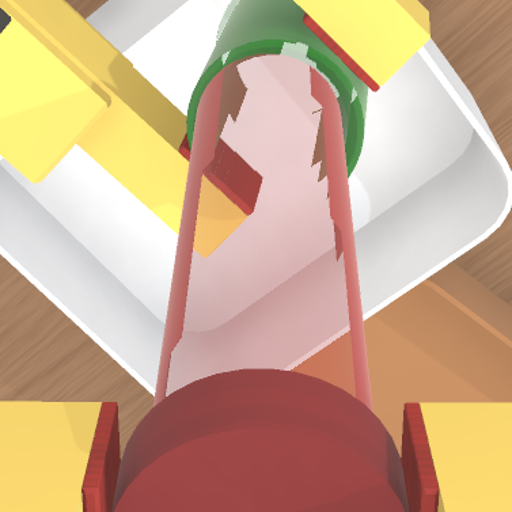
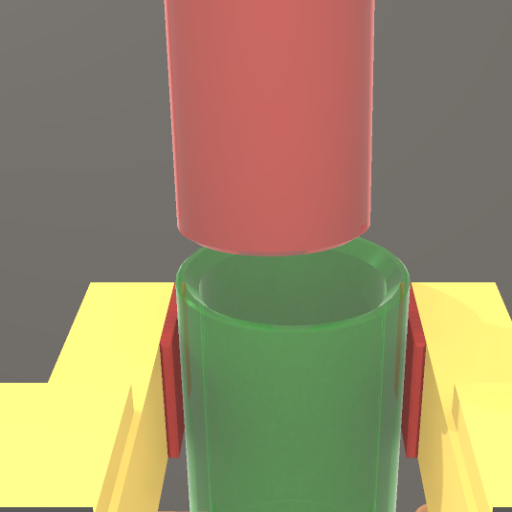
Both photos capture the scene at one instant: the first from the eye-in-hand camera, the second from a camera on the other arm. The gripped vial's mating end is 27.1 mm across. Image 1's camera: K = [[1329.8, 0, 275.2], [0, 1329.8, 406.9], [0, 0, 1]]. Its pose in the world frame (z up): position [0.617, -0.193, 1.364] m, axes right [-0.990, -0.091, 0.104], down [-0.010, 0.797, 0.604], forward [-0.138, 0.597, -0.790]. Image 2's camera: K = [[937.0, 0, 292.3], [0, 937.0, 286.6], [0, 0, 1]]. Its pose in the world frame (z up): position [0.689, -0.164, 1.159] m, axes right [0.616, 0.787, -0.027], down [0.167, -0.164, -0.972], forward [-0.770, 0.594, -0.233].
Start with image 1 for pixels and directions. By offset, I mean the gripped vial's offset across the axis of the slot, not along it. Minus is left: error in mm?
-1 mm

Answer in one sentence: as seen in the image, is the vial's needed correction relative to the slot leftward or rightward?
Its needed correction is rightward.

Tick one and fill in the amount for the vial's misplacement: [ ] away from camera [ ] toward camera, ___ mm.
Toward camera, 4 mm

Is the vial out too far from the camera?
No

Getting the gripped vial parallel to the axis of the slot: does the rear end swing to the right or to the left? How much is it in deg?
5 degrees left

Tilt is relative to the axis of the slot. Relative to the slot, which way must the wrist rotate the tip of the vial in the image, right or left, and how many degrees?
Right, 5 degrees

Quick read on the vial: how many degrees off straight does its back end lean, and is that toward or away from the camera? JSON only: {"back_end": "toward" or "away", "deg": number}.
{"back_end": "away", "deg": 2}
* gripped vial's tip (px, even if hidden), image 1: (268, 123)
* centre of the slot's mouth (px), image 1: (274, 129)
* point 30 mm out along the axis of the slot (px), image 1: (259, 182)
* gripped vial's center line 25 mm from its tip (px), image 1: (267, 176)
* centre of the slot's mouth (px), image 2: (292, 272)
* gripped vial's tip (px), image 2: (274, 228)
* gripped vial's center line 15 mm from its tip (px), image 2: (272, 122)
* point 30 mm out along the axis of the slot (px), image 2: (292, 71)
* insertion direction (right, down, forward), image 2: [0.00, 0.89, 0.45]
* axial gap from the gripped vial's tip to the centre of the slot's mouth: 9 mm
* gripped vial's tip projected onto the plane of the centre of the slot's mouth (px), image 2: (274, 282)
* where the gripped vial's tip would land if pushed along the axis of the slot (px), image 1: (272, 109)

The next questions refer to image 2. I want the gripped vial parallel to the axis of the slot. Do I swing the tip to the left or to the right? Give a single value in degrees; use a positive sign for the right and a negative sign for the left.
-1
